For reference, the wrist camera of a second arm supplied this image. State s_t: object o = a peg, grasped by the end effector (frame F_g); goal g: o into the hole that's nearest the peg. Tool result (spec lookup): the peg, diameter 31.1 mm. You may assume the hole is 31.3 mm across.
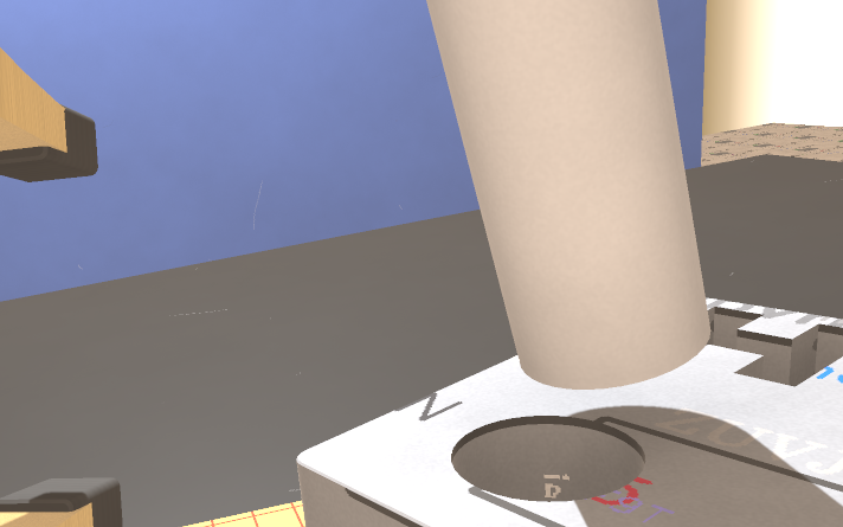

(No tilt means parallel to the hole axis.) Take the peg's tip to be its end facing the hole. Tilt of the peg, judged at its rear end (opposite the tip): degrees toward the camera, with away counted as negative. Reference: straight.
6°

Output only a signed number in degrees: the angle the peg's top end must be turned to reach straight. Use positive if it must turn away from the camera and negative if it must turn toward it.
6

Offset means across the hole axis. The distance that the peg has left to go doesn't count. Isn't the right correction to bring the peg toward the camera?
Yes

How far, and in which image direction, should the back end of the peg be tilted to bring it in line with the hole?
10° to the right

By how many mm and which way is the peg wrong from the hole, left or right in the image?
11 mm right

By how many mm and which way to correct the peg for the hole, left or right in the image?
11 mm left

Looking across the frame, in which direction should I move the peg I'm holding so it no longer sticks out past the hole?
To the left.
